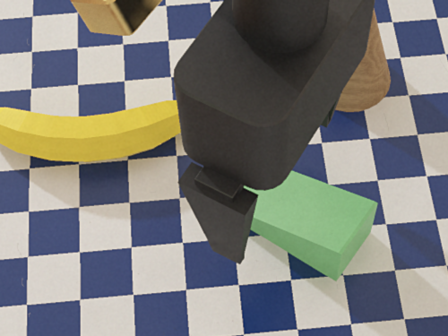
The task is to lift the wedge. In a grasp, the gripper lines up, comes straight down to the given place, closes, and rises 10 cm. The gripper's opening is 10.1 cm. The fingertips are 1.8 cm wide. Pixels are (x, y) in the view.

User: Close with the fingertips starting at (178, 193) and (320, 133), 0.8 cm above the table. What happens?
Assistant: It slips out of the fingers as they lift.
